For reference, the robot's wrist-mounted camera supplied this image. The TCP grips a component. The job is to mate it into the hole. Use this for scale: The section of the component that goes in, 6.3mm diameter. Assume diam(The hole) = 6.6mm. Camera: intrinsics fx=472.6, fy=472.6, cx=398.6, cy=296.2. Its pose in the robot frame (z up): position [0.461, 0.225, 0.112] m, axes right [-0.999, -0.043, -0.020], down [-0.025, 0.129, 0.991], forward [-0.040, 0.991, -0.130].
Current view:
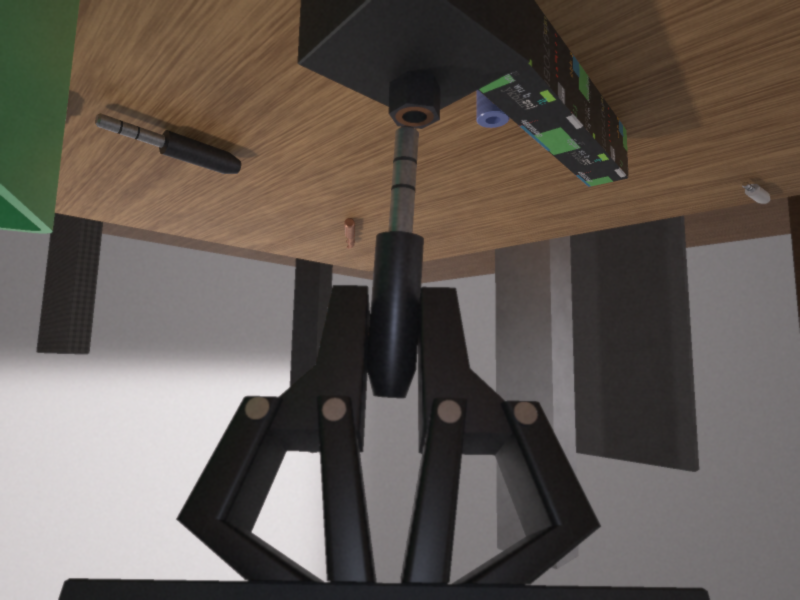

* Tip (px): (407,129)
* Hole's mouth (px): (414,116)
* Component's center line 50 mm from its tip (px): (394,314)
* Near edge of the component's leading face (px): (407,125)
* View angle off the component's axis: 62°
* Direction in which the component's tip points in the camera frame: [0.07, -0.99, 0.15]
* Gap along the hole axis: 2.5 mm
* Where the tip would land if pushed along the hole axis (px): (407,120)
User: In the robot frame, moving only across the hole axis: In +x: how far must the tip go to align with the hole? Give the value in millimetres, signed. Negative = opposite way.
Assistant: -1.7
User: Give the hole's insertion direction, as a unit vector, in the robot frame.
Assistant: [0.00, 0.00, -1.00]
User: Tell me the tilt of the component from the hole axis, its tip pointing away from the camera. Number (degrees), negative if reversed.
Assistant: +1
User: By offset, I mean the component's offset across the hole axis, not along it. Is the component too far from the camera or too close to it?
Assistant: Too far from the camera, by 2.2 mm.
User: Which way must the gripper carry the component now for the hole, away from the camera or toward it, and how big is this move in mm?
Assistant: Toward the camera, 2.2 mm.
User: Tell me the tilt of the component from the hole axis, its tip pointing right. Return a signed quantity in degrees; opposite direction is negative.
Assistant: +3
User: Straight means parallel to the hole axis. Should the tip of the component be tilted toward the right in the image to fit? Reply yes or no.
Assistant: no
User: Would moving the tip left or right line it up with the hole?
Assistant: Right
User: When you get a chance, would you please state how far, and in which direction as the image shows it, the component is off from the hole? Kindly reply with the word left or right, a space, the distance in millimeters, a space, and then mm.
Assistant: left 1.9 mm
